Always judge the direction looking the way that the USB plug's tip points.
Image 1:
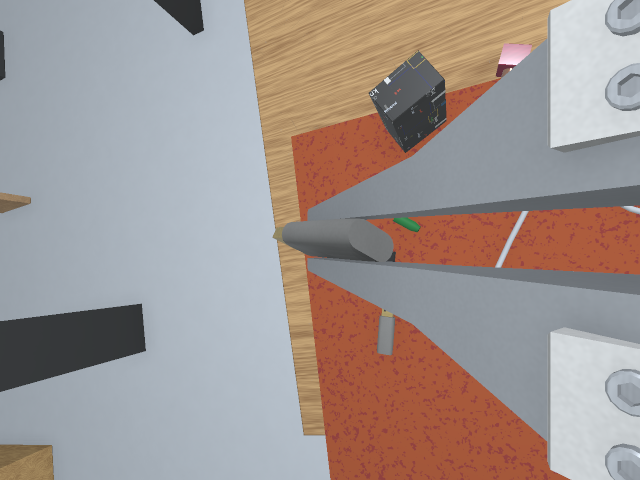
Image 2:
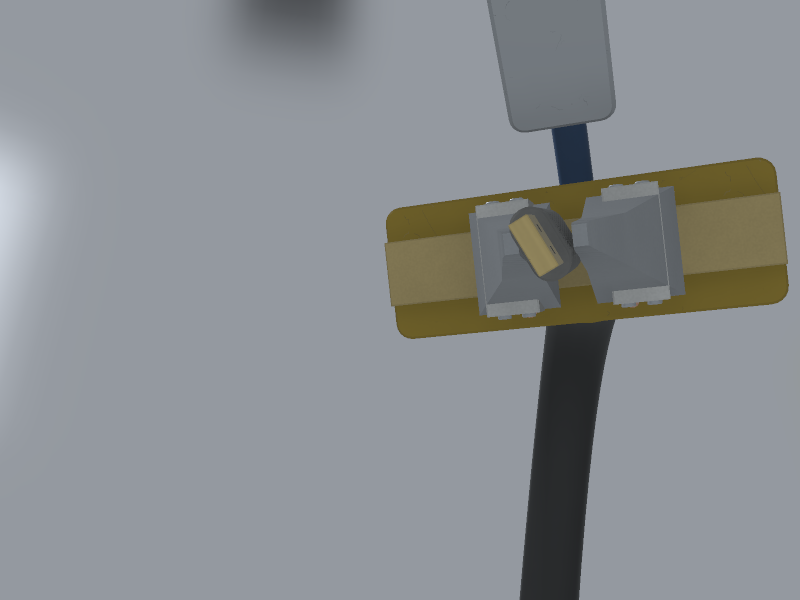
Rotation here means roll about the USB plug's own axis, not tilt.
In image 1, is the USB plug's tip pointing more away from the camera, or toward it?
Away
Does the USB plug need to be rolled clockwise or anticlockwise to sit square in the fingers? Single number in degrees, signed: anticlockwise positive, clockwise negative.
+25.0
